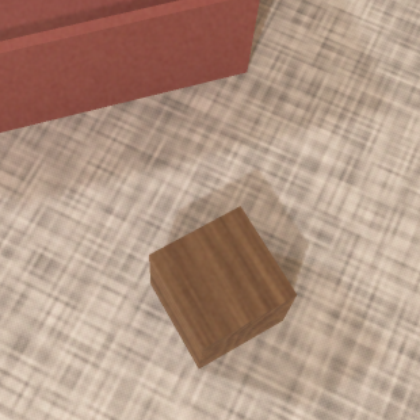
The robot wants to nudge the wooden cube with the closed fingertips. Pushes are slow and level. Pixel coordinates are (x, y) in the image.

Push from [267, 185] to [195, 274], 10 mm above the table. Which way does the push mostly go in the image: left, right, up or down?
down

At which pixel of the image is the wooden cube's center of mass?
[219, 289]

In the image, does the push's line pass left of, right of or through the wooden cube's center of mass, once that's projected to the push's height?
Left of it

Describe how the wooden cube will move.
It slides, and turns counterclockwise by about 35° (seen from above).
